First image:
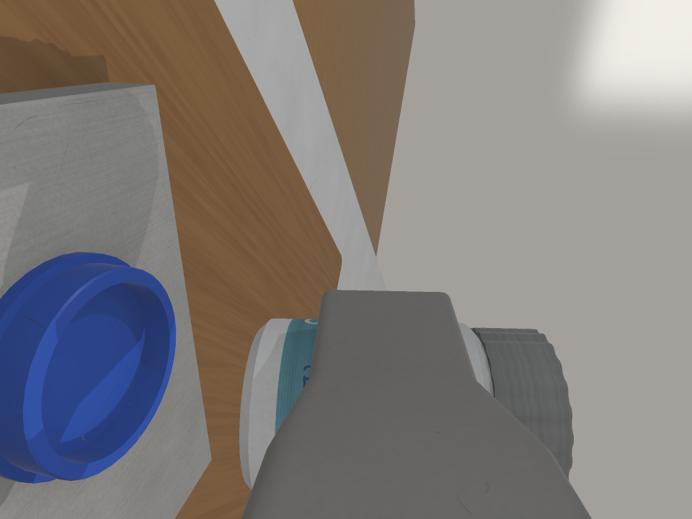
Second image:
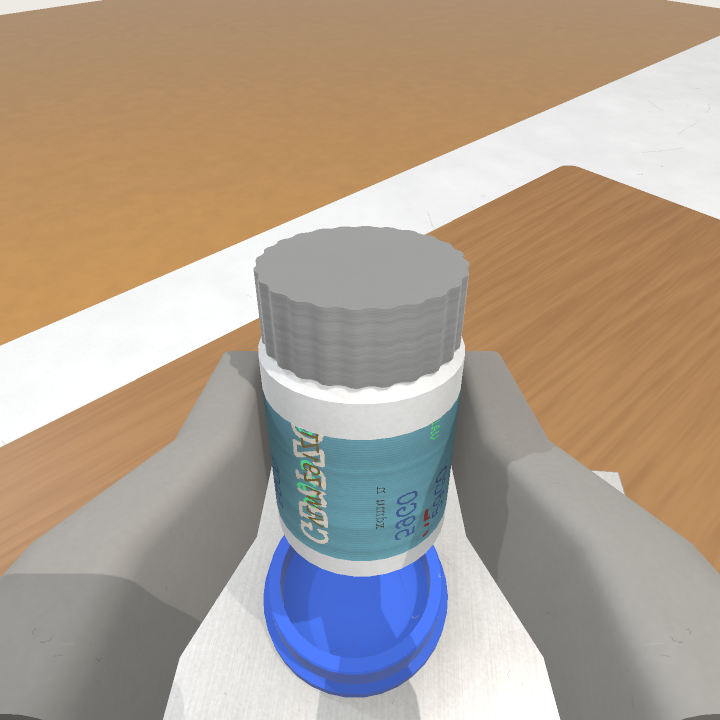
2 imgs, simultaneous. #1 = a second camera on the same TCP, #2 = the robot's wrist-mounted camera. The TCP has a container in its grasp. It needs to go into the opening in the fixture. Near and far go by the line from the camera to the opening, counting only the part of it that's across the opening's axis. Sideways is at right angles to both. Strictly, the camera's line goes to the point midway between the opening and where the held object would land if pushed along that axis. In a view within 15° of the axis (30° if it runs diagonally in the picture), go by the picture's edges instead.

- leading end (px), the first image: (258, 403)
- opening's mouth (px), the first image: (117, 369)
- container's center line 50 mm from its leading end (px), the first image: (513, 410)
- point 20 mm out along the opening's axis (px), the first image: (203, 386)
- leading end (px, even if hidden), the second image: (361, 509)
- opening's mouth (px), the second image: (355, 574)
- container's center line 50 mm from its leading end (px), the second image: (361, 286)
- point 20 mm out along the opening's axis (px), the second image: (354, 536)
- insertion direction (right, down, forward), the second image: [0.00, 0.72, 0.70]
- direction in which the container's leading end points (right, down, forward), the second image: [0.00, 0.84, 0.54]
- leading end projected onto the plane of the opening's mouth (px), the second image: (362, 574)
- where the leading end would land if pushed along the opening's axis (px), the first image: (119, 375)
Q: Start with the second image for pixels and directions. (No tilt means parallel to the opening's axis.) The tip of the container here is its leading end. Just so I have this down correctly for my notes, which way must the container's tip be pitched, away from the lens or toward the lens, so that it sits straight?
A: Away
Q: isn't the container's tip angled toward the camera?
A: yes
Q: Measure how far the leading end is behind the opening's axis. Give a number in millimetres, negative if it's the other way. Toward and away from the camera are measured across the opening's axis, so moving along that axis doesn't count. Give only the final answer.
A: -0.1
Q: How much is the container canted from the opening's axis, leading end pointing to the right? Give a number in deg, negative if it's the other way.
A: 0
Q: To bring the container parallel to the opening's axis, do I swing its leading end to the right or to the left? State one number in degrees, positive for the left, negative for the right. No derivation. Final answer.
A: 0
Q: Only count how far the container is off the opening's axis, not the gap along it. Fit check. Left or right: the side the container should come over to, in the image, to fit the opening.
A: Left
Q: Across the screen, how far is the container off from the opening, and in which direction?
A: 1.7 mm to the right
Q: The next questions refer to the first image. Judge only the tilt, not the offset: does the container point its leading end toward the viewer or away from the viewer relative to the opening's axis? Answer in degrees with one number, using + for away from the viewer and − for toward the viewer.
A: -8
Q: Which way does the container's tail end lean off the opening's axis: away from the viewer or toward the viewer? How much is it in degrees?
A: away, 8 deg
